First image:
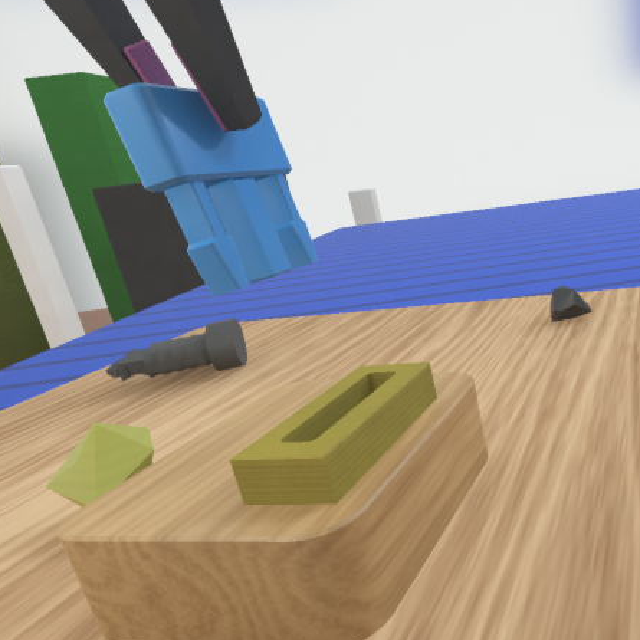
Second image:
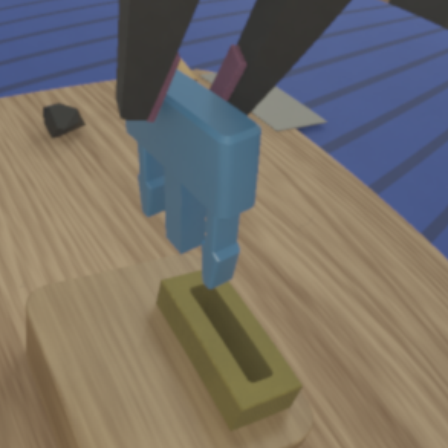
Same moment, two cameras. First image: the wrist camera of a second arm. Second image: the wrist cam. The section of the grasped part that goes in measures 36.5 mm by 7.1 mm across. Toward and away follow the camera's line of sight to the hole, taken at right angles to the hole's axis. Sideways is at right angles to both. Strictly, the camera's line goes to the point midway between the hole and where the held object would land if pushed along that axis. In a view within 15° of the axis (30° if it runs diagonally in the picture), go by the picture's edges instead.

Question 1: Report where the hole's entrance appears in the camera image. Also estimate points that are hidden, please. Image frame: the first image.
(344, 402)
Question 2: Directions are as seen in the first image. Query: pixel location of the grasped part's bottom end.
(271, 276)
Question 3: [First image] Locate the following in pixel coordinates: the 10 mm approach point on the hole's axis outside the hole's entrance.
(334, 363)
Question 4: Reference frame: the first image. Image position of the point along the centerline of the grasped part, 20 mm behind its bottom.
(235, 195)
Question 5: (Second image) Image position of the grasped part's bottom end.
(184, 241)
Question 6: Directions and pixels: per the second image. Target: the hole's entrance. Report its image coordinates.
(229, 329)
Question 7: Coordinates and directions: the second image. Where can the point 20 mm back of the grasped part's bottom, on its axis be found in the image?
(185, 177)
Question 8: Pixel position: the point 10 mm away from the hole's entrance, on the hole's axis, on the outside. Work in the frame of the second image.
(238, 305)
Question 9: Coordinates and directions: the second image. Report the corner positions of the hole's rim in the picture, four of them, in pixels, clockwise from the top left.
(187, 288), (210, 281), (275, 375), (250, 384)
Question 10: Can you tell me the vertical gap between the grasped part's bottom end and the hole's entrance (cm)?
3.0
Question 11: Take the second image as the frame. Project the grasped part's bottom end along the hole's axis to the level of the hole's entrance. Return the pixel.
(166, 322)
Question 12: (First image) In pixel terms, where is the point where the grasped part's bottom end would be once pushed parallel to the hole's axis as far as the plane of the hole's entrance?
(303, 390)
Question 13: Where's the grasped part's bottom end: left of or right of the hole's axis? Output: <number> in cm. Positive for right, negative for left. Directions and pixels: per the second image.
-1.8
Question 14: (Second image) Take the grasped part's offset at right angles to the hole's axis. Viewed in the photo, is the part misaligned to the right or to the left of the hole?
Left
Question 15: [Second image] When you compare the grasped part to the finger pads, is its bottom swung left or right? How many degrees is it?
14° right
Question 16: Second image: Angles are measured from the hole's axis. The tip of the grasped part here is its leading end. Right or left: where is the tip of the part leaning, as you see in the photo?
right
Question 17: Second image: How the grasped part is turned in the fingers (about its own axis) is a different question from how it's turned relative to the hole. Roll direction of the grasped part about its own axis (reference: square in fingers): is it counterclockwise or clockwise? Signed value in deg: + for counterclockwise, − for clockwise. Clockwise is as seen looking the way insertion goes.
15
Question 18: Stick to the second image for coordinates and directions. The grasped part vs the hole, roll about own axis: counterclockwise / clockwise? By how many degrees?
4° counterclockwise
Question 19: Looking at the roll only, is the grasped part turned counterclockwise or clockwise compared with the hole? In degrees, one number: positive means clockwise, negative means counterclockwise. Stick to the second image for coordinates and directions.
-4
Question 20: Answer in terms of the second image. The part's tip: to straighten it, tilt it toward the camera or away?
Toward, by 6°.
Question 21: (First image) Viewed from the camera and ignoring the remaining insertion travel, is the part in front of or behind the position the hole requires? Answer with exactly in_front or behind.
behind
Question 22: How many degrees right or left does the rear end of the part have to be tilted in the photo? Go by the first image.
8° right.
